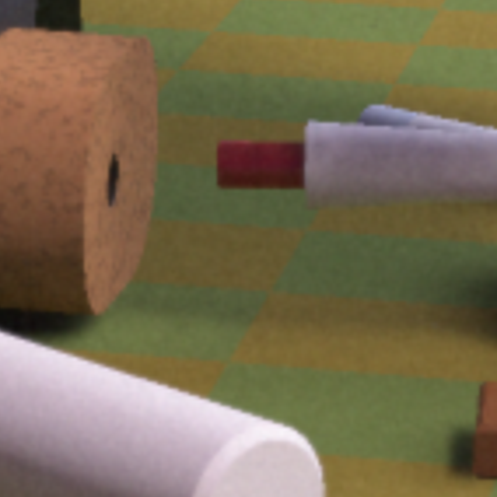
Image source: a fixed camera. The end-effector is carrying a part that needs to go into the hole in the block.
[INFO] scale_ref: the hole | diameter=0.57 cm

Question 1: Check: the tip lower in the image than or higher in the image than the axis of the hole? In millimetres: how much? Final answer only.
Higher, 2 mm
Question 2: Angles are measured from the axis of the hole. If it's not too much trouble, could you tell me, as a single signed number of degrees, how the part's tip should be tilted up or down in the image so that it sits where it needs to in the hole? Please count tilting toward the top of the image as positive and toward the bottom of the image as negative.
+4°
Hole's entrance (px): (112, 180)
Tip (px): (218, 164)
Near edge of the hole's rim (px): (107, 179)
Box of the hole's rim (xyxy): [107, 153, 118, 206]
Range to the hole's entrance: 42.8 cm
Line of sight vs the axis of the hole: 79°
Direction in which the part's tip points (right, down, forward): [-0.99, -0.02, 0.11]
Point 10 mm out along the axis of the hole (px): (205, 187)
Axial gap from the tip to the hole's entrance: 11 mm
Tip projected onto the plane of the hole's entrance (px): (111, 156)
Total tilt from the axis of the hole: 6°
